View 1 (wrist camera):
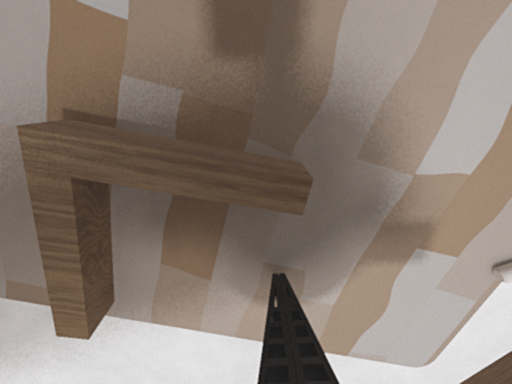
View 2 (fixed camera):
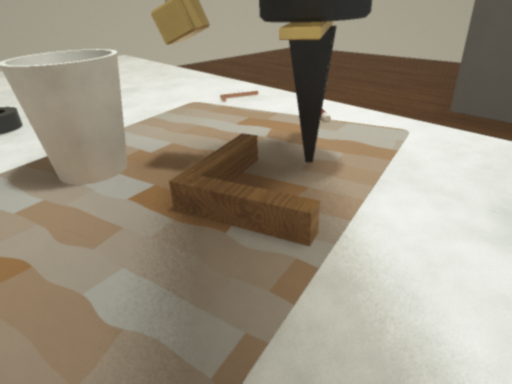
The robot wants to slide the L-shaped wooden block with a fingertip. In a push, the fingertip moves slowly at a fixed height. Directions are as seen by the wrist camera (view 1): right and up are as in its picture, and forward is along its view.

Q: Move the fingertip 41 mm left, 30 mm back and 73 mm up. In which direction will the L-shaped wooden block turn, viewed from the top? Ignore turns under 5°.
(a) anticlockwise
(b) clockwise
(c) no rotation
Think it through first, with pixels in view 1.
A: The push goes from (278, 277) to (177, 117).
In view 1, it goes mostly up.
The center of mass is at (131, 208). Projected to the push's height, it's at (138, 202).
The push's line passes right of the center of mass.
Pushing up, right of the center of mass, turns it counterclockwise.
Answer: a
